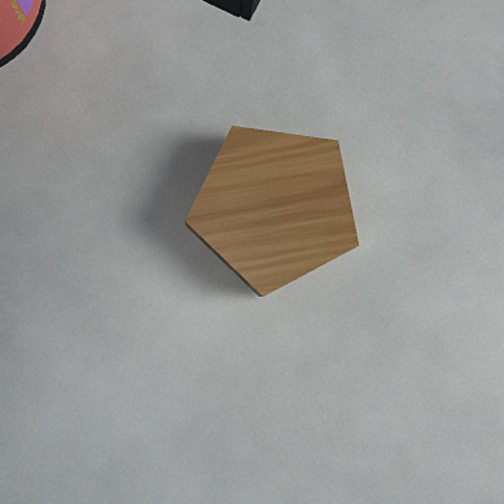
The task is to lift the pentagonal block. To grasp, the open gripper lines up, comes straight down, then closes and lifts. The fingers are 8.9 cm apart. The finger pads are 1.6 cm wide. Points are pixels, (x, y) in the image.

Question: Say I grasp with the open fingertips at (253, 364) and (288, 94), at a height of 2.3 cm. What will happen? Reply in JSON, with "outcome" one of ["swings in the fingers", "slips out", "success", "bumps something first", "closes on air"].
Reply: {"outcome": "closes on air"}
